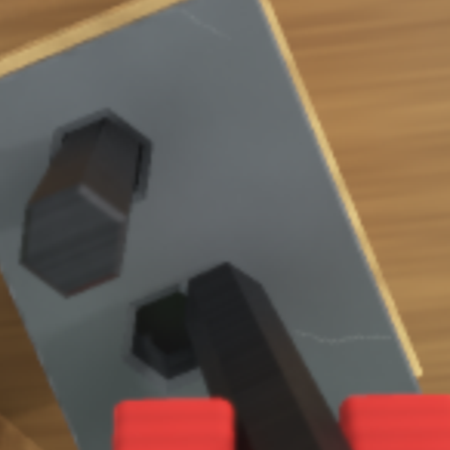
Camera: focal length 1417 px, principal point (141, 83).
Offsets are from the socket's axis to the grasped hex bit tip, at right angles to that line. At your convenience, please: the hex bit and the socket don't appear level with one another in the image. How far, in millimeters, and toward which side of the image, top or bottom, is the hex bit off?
Toward the top, 3.7 mm
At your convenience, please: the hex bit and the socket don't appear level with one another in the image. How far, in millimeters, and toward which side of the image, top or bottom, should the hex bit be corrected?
Toward the bottom, 3.7 mm
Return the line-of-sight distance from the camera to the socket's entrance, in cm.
13.6 cm
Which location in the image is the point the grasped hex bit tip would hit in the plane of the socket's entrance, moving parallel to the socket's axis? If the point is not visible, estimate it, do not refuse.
(221, 299)
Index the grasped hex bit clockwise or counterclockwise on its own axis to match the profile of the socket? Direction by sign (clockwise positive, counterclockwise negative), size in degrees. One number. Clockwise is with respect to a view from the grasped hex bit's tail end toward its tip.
2
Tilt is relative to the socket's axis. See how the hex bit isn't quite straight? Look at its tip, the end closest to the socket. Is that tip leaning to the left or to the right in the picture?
Left
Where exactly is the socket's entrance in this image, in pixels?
(173, 338)
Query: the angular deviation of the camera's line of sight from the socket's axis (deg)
15
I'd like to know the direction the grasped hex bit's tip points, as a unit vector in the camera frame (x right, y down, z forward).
[-0.08, -0.15, 0.99]
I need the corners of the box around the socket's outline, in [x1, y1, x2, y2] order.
[131, 294, 215, 380]
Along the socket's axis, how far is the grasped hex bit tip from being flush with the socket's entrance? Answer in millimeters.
0.6 mm
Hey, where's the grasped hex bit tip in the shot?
(222, 301)
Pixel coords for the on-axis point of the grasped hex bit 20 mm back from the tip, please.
(255, 377)
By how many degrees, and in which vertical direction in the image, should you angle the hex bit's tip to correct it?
4° down
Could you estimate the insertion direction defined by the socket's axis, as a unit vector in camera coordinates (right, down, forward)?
[0.02, -0.08, 1.00]
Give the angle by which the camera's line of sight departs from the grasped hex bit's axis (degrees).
19
